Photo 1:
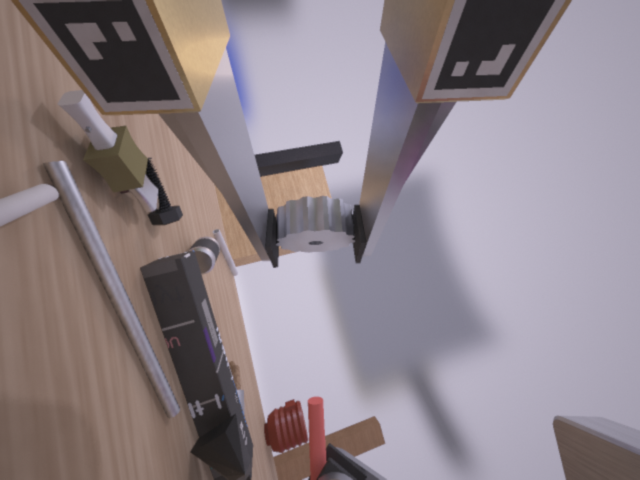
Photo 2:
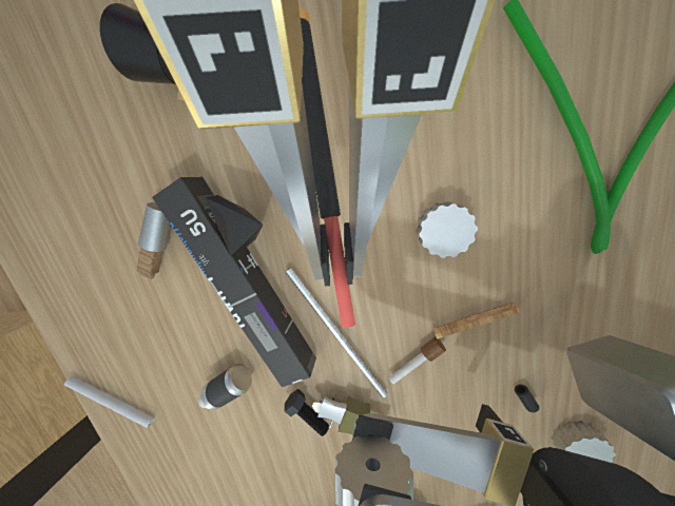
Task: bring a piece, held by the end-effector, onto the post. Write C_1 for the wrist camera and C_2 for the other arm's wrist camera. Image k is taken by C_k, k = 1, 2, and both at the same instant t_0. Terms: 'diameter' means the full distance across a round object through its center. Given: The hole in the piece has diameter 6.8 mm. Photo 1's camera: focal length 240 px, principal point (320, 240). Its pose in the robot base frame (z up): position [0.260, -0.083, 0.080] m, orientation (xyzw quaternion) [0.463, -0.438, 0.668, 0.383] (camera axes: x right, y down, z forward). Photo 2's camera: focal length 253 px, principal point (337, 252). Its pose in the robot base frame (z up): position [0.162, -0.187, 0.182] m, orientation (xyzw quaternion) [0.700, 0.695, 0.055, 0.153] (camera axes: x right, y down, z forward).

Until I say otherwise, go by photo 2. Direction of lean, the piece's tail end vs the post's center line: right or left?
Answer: left
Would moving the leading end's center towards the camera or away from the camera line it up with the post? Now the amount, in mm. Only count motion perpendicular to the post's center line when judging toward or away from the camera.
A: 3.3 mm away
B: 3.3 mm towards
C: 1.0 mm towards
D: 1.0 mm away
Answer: A
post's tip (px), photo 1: (315, 400)
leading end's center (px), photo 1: (315, 243)
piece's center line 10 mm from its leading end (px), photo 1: (314, 222)
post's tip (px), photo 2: (348, 324)
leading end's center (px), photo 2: (372, 464)
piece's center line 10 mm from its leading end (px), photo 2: (373, 484)
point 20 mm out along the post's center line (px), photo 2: (355, 366)
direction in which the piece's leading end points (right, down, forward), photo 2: [-0.02, -1.00, -0.07]
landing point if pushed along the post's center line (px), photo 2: (350, 327)
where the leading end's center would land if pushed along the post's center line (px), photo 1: (323, 400)
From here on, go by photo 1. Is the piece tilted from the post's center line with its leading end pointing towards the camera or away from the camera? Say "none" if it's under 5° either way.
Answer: towards
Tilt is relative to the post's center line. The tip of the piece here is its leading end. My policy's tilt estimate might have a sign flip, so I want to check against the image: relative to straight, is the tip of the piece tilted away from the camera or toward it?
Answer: The tip is tilted toward the camera.
